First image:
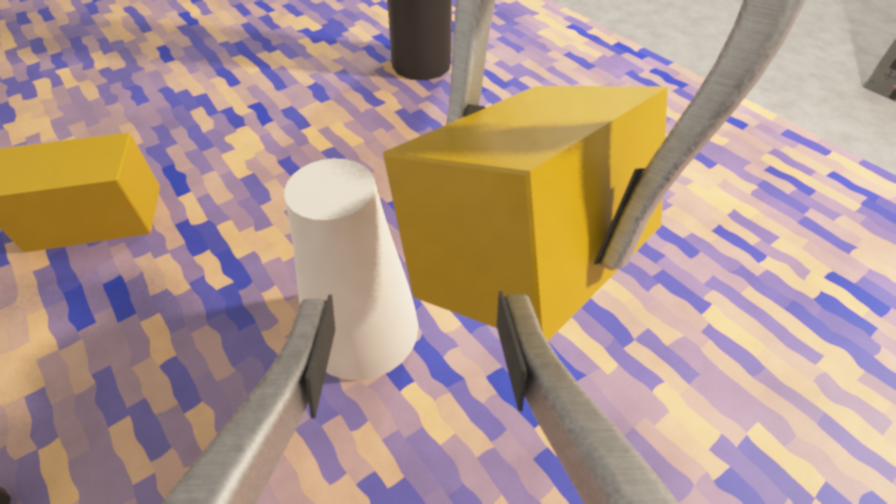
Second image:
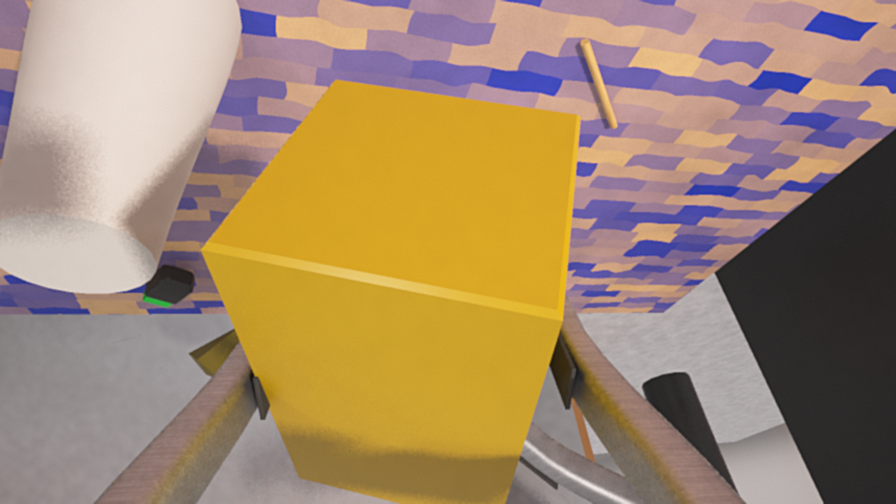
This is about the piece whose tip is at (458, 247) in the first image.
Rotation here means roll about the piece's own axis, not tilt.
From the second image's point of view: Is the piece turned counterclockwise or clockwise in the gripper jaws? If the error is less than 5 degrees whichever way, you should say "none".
Clockwise
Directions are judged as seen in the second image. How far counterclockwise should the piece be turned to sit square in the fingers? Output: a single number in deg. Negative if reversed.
15.8
